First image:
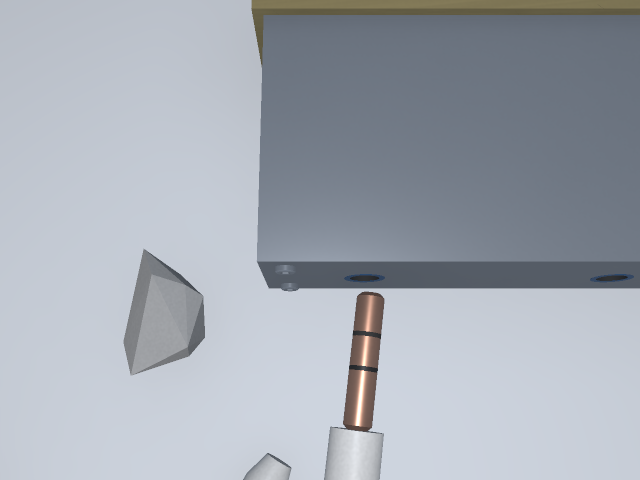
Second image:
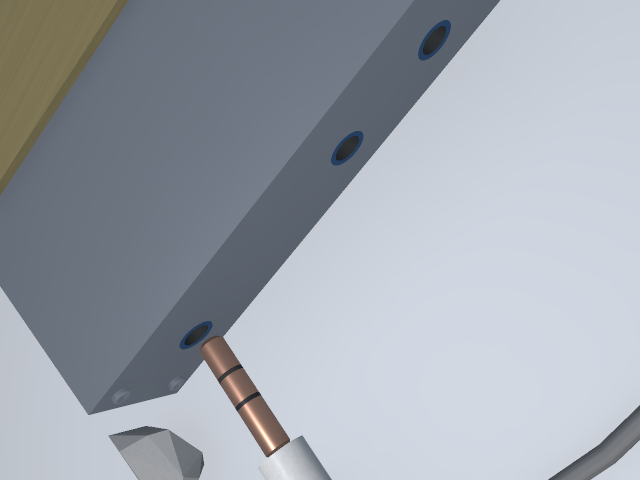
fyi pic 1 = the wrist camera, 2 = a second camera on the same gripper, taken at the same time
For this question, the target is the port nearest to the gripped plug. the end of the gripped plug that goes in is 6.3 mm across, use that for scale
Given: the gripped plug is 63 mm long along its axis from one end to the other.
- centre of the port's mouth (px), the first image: x=364, y=278
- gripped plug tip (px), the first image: x=371, y=293
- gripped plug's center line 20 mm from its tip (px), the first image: x=361, y=383
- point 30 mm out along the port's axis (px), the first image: x=366, y=414
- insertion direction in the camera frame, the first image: [0.00, -0.96, 0.27]
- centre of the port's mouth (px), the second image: x=196, y=335
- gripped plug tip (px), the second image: x=209, y=341
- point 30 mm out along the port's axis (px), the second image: x=276, y=433
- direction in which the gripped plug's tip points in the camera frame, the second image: [-0.58, -0.75, 0.33]
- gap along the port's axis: 3.5 mm
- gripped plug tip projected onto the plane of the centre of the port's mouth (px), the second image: x=200, y=330
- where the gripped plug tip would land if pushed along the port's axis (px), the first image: x=370, y=278

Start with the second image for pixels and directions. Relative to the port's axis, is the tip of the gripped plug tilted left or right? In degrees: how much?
6 deg right

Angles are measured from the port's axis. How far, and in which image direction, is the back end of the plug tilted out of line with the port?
6° to the left

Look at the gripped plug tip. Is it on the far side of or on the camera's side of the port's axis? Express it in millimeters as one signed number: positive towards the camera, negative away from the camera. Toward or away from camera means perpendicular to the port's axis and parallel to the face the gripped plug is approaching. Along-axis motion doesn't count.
0.5

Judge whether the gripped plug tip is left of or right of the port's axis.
right

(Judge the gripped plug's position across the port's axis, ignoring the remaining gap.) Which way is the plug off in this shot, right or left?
It's off to the right.

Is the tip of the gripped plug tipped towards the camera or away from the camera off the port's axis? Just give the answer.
towards

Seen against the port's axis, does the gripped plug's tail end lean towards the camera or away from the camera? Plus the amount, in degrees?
4 deg away
